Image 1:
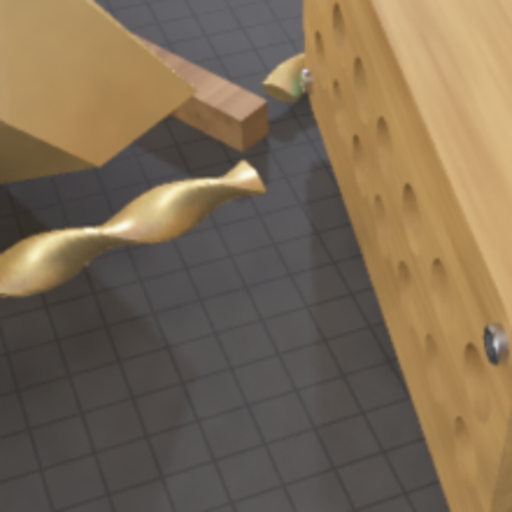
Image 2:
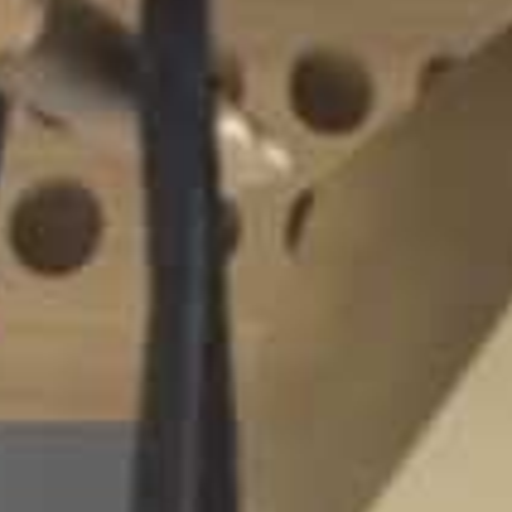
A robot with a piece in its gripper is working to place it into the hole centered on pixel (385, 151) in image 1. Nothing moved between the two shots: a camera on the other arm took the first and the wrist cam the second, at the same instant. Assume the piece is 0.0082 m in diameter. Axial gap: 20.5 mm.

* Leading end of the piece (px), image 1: [253, 178]
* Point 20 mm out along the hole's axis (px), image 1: [259, 169]
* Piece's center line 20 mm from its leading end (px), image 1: [138, 224]
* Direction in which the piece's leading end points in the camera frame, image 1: [0.84, -0.41, 0.34]
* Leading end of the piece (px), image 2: [252, 164]
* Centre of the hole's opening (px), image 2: [194, 228]
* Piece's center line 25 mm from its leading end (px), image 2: [197, 132]
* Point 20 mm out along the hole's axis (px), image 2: [210, 218]
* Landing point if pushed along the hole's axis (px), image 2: [233, 180]
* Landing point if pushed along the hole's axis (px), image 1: [377, 160]

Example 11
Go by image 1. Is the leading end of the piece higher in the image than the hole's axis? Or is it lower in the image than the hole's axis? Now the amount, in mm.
1.2 mm lower

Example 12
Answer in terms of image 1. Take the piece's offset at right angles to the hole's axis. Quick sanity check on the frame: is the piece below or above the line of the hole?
Below

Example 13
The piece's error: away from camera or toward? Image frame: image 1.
Away from the camera.

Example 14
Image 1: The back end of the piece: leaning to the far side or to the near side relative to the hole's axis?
Near side

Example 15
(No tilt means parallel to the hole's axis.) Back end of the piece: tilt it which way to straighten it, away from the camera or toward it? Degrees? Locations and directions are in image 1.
Away from the camera, 13°

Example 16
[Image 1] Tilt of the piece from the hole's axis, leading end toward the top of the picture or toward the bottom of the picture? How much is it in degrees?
13° up

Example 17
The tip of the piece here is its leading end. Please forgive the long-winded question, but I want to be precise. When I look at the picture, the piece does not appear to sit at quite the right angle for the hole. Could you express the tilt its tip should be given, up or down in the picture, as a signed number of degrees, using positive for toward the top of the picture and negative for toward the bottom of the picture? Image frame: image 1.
-13°

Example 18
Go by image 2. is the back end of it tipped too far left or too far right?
left

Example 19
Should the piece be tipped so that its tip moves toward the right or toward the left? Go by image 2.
Its tip should move toward the left.
